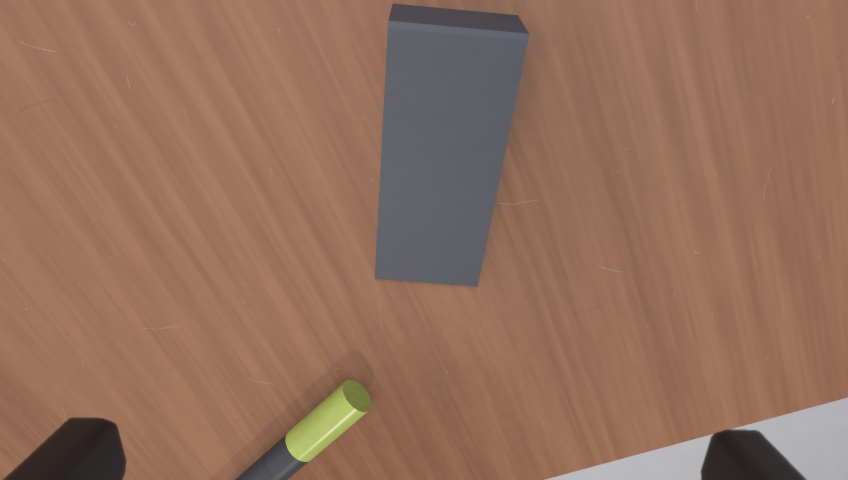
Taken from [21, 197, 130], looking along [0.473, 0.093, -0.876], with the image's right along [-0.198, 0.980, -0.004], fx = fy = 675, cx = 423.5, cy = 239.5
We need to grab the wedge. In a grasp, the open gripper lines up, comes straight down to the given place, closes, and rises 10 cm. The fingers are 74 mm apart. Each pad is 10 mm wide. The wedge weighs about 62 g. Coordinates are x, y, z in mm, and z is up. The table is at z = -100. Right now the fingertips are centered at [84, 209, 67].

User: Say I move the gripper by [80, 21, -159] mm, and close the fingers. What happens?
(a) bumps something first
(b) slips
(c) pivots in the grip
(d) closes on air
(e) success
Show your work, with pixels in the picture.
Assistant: Open fingertips: [340, 294] and [528, 298]
Their height above the table: 8 mm
Way in: clear.
Between the pads: nothing. They close 5 mm short of it.
Answer: d

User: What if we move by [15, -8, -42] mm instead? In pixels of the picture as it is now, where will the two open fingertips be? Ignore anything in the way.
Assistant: [168, 326] and [556, 334]

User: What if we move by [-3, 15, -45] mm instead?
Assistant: [302, 260] and [702, 268]
